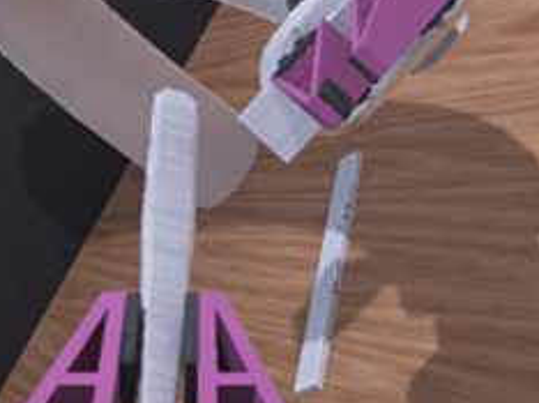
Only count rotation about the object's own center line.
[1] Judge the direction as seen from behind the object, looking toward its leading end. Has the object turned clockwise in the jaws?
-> Yes

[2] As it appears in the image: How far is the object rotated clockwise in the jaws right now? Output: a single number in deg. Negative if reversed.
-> 16
